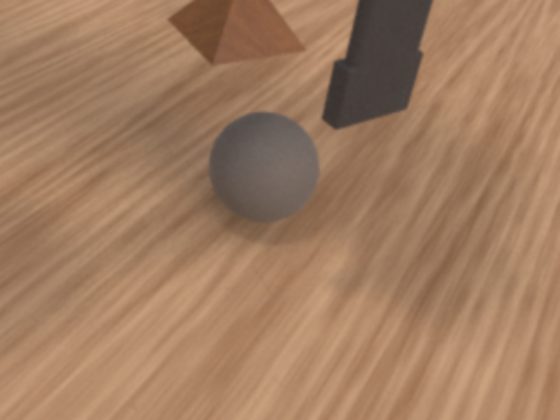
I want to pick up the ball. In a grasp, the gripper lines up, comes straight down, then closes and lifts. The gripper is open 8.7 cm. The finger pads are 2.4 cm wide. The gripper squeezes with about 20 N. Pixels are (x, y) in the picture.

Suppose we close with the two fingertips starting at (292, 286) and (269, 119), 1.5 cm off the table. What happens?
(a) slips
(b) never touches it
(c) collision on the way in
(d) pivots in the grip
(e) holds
e
